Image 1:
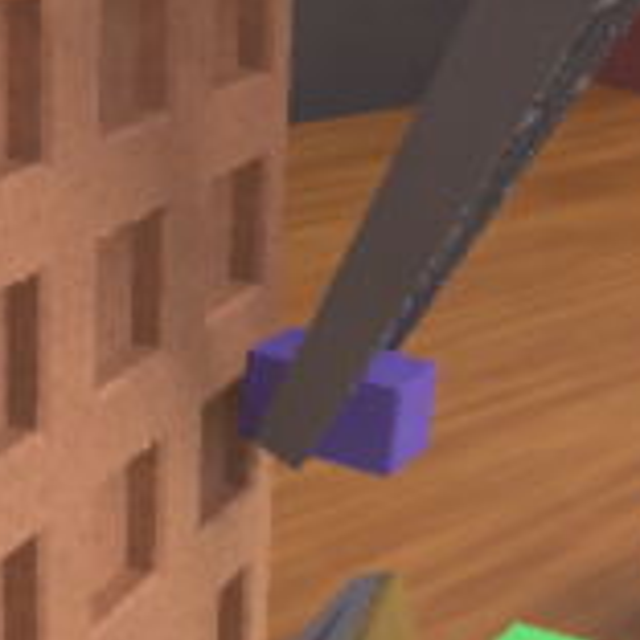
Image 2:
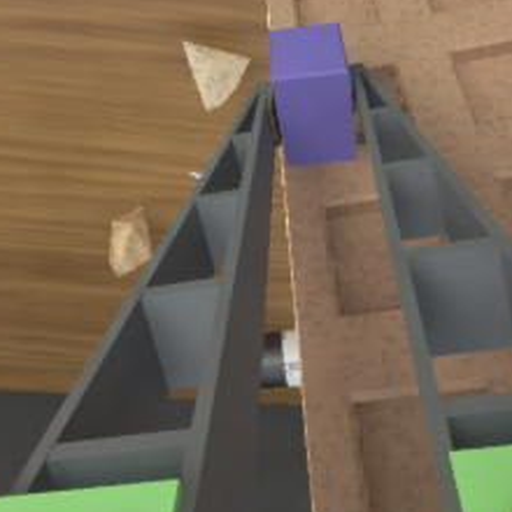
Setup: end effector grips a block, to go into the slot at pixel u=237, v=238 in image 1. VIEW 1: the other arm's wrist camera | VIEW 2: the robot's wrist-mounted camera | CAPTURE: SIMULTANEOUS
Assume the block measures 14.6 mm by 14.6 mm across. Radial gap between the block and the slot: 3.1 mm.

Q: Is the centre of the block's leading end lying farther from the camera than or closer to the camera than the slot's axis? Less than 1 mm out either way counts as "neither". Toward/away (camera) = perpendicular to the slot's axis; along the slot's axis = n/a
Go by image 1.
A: Farther
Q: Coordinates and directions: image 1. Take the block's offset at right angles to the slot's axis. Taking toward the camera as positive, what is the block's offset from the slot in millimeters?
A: -17.6 mm
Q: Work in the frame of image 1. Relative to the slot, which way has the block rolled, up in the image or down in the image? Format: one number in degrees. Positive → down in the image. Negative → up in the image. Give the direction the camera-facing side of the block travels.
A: -1
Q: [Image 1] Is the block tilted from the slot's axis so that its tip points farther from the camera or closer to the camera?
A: Farther
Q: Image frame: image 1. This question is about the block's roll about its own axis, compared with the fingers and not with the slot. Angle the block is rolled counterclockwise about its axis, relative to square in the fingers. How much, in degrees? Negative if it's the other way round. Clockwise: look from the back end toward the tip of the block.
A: 0
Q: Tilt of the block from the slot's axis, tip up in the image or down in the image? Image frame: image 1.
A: Up
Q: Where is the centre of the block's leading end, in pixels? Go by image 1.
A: (263, 379)
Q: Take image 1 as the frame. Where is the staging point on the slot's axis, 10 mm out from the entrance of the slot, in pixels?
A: (300, 247)
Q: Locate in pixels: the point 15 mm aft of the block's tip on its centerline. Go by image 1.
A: (348, 402)
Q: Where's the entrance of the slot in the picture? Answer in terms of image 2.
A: (386, 246)
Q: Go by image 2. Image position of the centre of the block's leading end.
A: (318, 137)
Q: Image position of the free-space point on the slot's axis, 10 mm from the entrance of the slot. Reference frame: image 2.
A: (380, 218)
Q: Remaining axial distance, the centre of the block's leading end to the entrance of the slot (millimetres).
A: 1.2 mm
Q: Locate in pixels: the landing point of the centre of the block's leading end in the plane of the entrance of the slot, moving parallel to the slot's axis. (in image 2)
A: (319, 141)
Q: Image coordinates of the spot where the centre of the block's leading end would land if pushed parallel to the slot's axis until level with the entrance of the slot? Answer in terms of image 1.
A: (256, 378)
